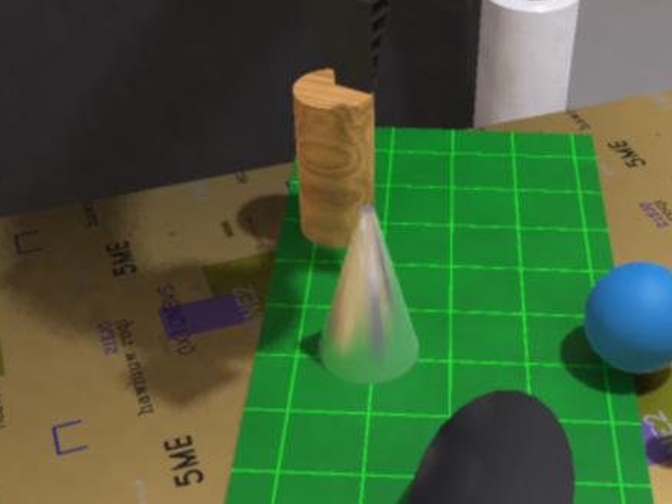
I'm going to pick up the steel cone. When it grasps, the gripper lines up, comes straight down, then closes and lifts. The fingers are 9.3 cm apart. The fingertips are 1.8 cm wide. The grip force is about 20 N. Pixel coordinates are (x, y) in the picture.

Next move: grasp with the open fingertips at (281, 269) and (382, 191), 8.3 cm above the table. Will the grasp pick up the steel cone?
No.
